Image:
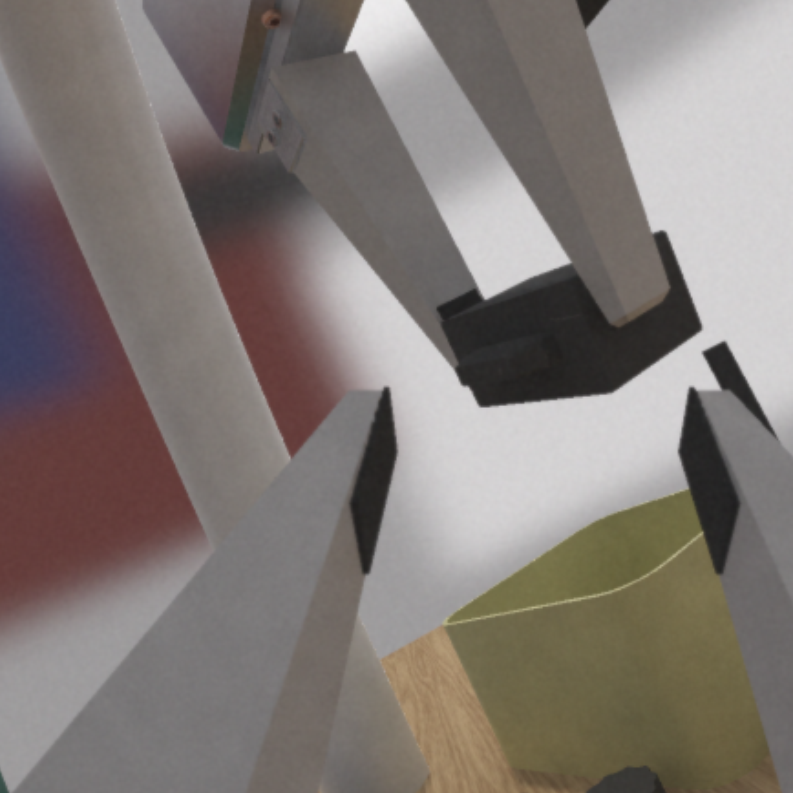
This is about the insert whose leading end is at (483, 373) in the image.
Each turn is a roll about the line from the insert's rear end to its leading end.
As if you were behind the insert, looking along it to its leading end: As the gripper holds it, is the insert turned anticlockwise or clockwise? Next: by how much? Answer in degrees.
11° anticlockwise
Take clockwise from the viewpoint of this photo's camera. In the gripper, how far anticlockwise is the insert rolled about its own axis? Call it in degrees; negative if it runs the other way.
-11
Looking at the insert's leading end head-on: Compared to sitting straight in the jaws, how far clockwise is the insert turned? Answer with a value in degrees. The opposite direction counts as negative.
11
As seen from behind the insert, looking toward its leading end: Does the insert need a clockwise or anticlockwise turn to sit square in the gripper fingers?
clockwise
